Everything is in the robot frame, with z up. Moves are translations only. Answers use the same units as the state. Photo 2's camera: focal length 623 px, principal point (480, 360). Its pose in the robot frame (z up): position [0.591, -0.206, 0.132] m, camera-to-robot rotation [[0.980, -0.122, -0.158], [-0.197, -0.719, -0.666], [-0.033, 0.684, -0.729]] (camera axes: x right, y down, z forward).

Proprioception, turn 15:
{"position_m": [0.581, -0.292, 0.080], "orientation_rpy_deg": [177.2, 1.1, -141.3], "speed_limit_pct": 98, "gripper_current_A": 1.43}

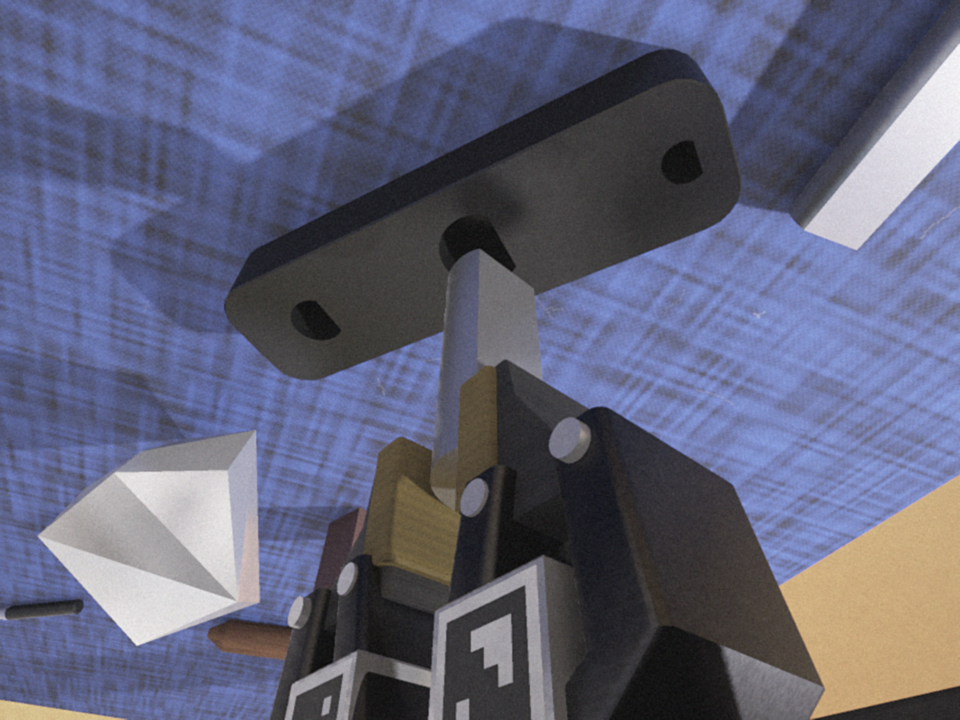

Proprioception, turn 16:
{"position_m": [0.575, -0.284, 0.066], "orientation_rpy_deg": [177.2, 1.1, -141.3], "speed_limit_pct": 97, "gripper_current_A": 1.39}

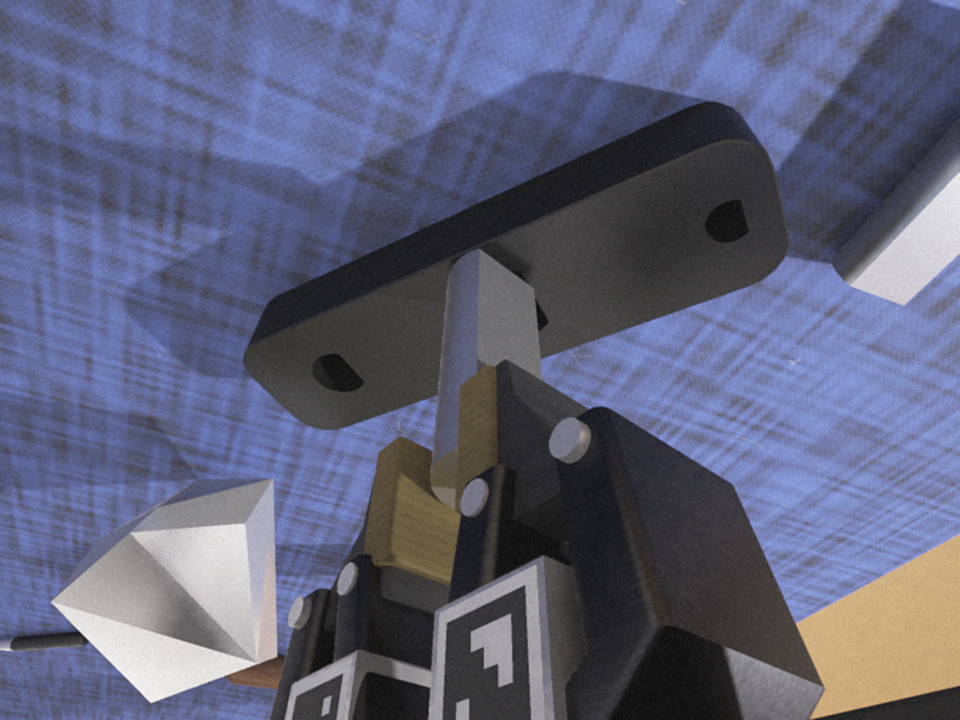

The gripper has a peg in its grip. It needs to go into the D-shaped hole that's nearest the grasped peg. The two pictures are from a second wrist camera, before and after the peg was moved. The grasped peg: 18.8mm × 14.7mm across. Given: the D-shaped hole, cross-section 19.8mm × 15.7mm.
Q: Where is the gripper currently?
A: [0.575, -0.284, 0.066]
